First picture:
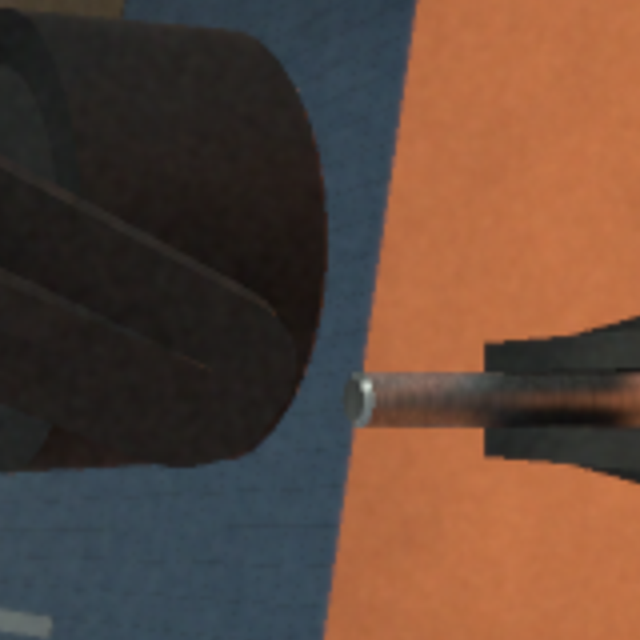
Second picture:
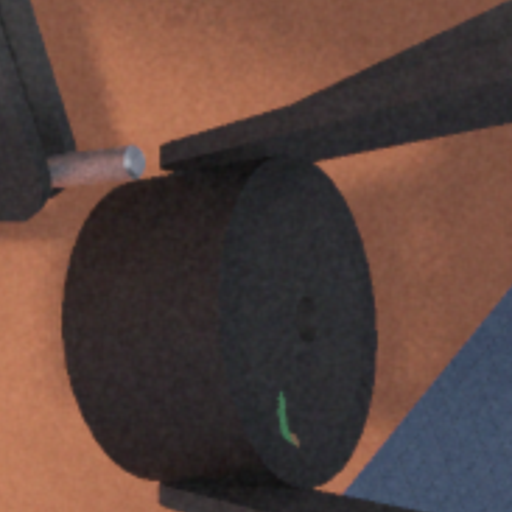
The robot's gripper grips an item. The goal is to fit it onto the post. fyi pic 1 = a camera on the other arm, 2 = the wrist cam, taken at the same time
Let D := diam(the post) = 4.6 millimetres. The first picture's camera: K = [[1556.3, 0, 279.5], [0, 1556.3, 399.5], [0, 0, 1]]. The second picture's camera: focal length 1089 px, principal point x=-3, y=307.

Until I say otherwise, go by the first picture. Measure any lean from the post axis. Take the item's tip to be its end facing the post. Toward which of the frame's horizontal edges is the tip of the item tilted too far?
Toward the top edge
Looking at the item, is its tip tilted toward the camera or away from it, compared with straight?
away
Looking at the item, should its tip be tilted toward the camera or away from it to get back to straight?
toward
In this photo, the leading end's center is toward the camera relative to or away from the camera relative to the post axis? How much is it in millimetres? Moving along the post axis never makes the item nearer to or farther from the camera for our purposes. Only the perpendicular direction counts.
Away, 17.9 mm
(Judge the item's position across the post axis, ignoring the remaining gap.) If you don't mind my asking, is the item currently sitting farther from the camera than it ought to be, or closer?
farther
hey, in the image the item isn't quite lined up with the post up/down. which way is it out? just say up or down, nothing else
up
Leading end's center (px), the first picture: x=221, y=247
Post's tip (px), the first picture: x=353, y=400
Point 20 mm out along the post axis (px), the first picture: x=116, y=400
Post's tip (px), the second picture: x=137, y=161
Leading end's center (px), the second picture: x=152, y=329
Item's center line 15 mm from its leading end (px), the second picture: x=259, y=322
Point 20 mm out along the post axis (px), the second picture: x=278, y=145
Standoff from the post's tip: 3.6 mm
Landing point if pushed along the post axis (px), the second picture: x=128, y=329
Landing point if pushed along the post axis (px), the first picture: x=258, y=249
